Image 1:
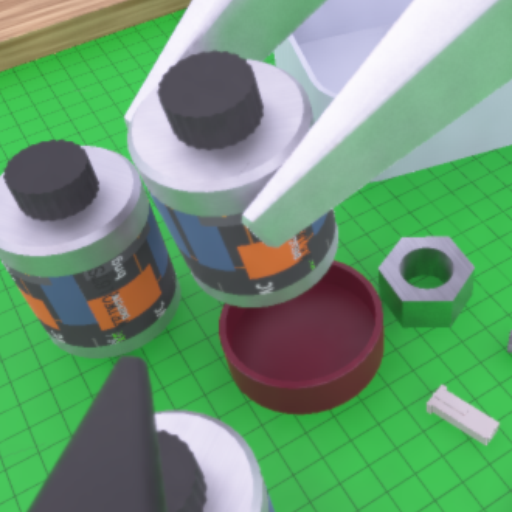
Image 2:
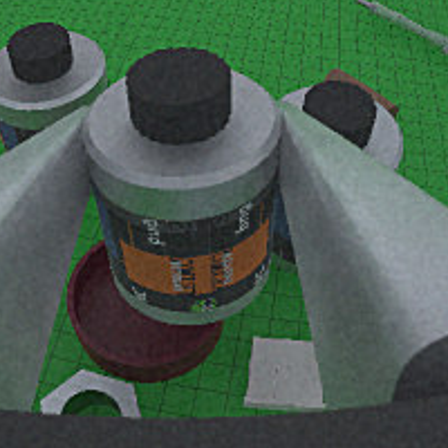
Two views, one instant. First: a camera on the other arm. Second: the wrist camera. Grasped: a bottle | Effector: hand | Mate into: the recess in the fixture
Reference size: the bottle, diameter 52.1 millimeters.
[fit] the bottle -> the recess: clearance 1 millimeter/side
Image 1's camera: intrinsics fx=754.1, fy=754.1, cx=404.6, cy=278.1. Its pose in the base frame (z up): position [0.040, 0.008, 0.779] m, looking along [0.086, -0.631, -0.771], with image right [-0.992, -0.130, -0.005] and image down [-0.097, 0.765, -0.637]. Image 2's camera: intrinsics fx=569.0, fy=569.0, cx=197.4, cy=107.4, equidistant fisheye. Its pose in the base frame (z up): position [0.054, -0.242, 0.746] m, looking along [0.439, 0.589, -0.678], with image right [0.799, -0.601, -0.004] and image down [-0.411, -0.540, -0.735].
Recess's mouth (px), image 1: (301, 317)
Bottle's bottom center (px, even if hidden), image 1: (264, 246)
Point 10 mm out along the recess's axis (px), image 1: (297, 300)
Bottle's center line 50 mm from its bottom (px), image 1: (228, 145)
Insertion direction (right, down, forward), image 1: [0.00, 0.64, 0.77]
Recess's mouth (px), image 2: (145, 291)
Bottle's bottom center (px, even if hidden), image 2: (191, 261)
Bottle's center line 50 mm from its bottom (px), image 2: (183, 147)
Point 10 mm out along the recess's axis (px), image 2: (143, 278)
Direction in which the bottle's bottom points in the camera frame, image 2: [0.04, 0.80, 0.60]
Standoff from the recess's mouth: 23.6 mm
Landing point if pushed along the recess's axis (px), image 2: (192, 295)
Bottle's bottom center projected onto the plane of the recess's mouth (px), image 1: (273, 289)
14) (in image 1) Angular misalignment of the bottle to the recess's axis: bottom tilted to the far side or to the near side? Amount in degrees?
Far side, 5°
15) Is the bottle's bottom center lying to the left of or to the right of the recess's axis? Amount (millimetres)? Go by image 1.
Left, 7.6 mm
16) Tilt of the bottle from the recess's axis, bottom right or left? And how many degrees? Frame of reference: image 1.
Right, 4°
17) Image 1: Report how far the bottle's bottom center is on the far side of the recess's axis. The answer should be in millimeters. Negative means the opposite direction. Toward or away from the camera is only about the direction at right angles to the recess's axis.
+15.4
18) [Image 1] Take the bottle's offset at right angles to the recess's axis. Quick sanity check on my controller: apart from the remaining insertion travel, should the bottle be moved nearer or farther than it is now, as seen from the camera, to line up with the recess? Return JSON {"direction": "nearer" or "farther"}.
{"direction": "nearer"}
